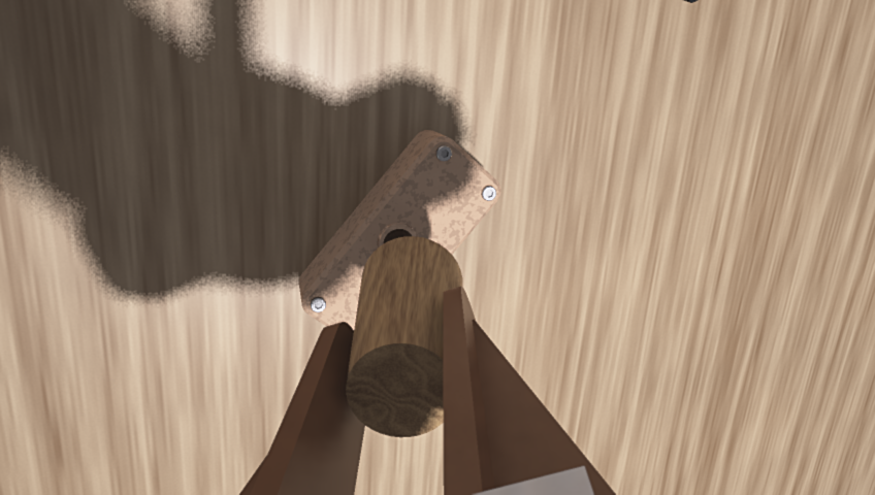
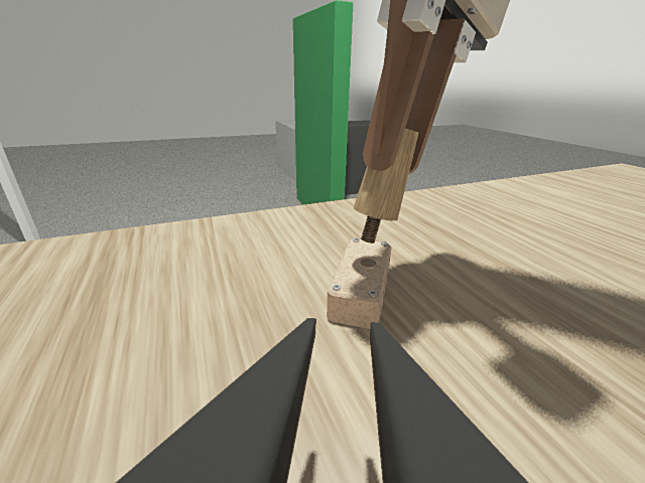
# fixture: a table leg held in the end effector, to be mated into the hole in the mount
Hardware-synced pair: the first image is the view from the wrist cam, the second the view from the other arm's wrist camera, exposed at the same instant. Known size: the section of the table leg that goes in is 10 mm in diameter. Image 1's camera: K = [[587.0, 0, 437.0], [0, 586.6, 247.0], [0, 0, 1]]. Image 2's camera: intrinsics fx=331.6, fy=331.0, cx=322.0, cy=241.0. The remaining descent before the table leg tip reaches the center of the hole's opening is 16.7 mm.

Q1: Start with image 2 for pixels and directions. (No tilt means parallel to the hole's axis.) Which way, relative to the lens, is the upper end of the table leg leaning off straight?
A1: Away from the lens
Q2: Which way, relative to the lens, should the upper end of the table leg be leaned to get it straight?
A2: Toward the lens
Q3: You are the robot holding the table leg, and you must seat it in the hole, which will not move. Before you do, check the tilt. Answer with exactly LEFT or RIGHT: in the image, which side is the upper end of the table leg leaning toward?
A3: RIGHT
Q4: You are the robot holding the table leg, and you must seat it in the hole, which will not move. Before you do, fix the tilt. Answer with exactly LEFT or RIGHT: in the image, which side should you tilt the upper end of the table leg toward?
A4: LEFT
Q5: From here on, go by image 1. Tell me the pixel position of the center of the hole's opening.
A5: (398, 243)
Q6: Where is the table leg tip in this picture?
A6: (414, 259)
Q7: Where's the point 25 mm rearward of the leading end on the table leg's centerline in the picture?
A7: (411, 293)
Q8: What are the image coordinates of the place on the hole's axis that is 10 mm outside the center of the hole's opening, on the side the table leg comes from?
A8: (404, 252)
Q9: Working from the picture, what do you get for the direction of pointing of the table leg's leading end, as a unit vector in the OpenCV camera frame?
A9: [0.00, -0.36, 0.93]
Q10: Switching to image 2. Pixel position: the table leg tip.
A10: (367, 240)
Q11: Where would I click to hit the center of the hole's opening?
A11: (367, 262)
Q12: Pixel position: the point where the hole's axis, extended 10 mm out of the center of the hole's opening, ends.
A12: (369, 249)
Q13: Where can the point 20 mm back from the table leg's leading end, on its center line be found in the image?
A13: (375, 211)
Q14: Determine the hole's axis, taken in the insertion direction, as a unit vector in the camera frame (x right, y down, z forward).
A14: [-0.01, 0.89, 0.45]
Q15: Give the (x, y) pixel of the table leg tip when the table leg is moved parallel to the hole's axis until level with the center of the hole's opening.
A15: (365, 262)
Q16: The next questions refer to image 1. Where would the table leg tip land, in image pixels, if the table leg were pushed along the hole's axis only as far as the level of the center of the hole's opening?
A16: (403, 244)
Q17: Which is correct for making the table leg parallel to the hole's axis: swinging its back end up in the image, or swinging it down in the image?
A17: up
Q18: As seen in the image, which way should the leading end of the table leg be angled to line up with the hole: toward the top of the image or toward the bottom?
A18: bottom
